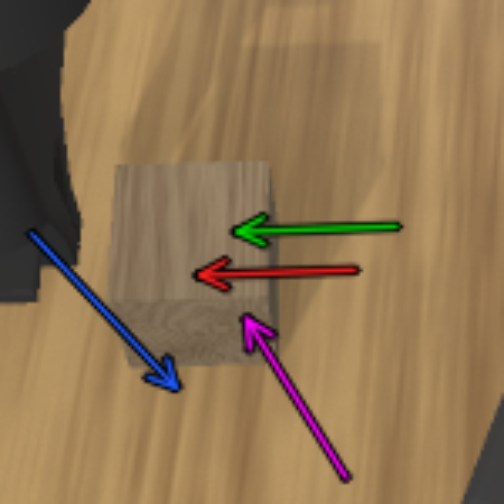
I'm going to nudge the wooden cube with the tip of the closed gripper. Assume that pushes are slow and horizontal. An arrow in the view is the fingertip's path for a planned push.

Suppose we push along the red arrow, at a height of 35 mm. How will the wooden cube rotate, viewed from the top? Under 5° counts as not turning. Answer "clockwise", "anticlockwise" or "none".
clockwise
